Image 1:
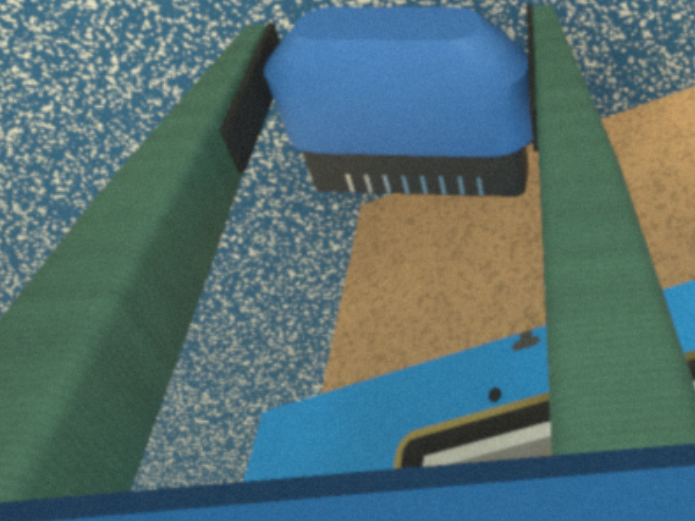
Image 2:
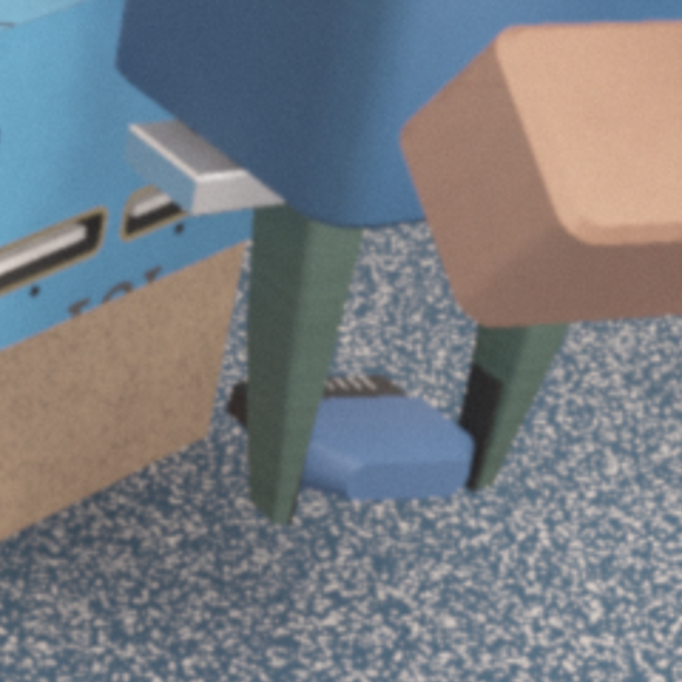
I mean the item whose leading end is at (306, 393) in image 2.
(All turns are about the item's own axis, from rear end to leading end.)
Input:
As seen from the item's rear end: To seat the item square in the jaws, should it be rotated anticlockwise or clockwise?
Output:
anticlockwise
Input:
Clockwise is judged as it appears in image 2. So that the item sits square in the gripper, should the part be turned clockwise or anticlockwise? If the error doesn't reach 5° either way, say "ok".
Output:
anticlockwise
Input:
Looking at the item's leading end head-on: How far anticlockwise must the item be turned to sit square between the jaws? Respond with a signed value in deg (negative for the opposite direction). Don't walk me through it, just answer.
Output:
-7
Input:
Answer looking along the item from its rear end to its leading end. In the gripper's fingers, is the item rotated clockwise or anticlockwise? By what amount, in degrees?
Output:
clockwise, 7°
